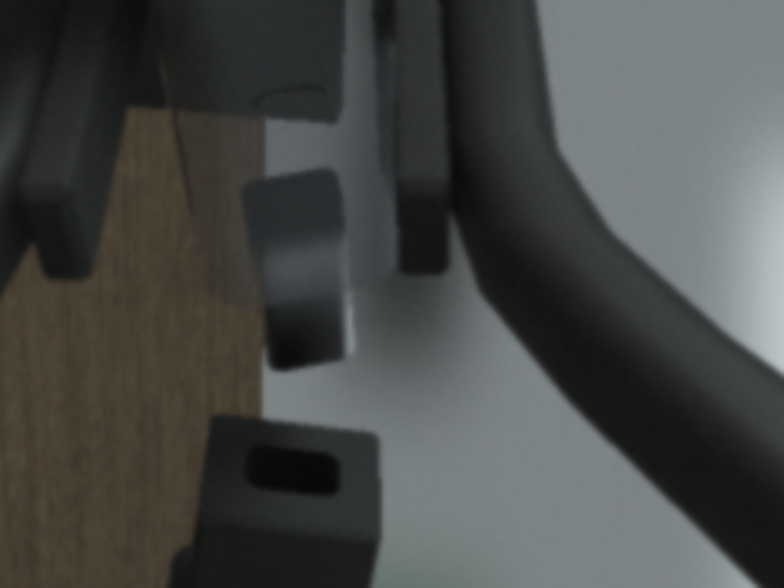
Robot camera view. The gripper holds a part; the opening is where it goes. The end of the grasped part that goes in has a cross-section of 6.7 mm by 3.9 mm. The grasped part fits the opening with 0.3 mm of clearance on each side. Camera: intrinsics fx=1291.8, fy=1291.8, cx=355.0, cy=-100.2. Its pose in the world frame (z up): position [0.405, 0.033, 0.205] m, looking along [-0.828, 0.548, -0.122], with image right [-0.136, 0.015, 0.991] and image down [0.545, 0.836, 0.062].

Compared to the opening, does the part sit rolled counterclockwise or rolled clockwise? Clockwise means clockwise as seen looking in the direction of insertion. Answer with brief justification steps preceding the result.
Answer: Across its leading end, its midline runs from (264,353) to (351,336)
Matched to the opening, that would run from (263,345) to (352,344)
So it's rolled about 12° counterclockwise
=> counterclockwise
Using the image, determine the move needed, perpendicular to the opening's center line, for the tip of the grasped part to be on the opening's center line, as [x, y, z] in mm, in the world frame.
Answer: [3.2, -0.7, 0.7]
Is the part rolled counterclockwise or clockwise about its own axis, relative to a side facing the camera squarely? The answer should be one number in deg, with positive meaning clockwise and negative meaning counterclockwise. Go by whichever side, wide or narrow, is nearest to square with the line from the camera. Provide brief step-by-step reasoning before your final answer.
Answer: Across its leading end, its midline runs from (264,353) to (351,336)
Square to the camera, that would run from (263,351) to (352,339)
So it's rolled about 4° counterclockwise
=> -4
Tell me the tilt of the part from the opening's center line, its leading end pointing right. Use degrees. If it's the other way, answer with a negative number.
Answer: 9
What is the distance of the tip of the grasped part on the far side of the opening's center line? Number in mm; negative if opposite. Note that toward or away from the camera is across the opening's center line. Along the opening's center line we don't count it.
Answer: 3.3
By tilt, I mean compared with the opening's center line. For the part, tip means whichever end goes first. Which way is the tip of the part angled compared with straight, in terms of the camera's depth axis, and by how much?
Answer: Away from the camera, 18°
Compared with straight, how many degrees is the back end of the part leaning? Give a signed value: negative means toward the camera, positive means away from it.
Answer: -18°
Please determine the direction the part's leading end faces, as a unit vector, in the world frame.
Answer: [-0.07, 1.00, 0.02]
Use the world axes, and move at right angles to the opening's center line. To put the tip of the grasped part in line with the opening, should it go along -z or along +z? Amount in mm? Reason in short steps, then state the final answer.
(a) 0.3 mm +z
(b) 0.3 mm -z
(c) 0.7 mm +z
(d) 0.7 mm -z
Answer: Move right ≈ 0.5 mm, along [-0.02, 0.14, 0.99]
Move to the far side ≈ -3.3 mm, along [-0.97, 0.24, -0.05]
z: 0.5 × 0.99 + -3.3 × -0.05 = 0.7 mm
=> c
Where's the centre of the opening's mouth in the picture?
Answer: (293,470)
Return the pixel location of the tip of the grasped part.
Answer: (308,345)
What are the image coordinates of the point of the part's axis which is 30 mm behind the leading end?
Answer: (276,52)
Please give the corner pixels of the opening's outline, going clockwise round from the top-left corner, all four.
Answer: (247,442), (341,454), (340,499), (243,487)
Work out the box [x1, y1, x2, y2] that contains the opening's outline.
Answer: [243, 442, 341, 499]
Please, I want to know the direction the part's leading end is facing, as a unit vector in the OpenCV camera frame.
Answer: [0.04, 0.80, 0.60]
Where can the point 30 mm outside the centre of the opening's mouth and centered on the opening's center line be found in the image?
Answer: (354,120)
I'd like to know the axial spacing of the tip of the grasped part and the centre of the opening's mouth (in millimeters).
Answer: 8.7 mm
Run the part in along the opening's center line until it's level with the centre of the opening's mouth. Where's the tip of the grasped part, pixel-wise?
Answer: (292,437)
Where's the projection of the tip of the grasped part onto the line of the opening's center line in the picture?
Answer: (309,376)
